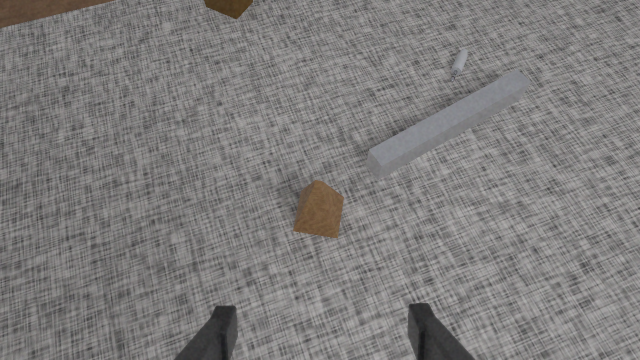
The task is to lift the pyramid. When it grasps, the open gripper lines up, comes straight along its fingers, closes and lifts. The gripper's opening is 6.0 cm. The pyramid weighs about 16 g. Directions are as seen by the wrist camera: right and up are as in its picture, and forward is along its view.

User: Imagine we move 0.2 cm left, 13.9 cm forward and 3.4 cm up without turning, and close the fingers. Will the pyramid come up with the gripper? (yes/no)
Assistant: no
